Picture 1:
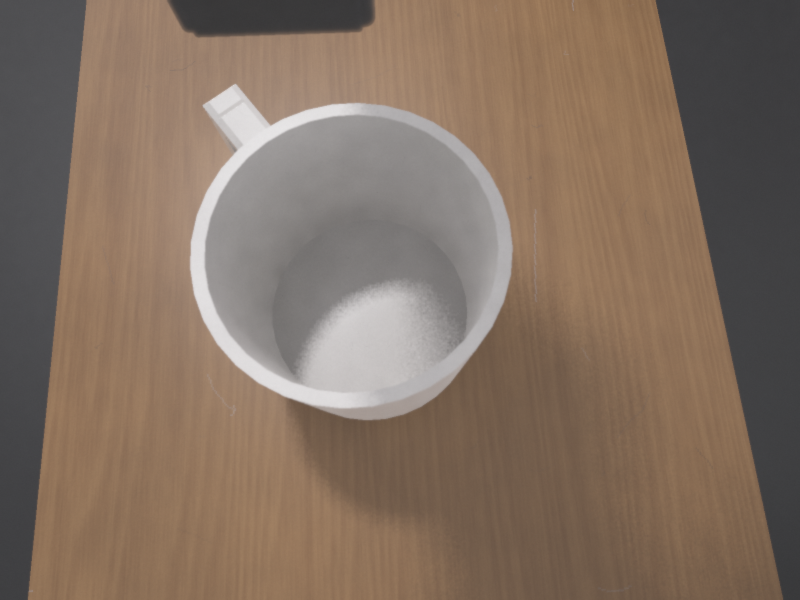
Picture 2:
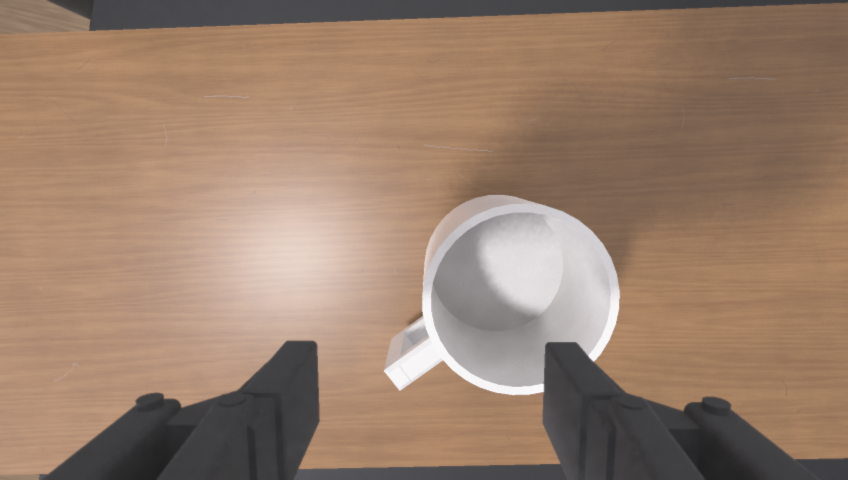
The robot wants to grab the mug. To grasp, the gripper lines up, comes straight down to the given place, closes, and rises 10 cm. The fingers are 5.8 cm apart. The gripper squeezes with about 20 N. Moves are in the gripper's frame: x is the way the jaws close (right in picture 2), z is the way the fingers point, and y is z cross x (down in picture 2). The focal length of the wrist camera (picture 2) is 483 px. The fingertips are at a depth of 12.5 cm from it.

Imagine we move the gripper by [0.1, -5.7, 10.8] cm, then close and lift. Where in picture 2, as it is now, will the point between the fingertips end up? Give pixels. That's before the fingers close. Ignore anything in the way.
[432, 166]

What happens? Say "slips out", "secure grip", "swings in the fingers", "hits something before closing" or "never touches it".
never touches it
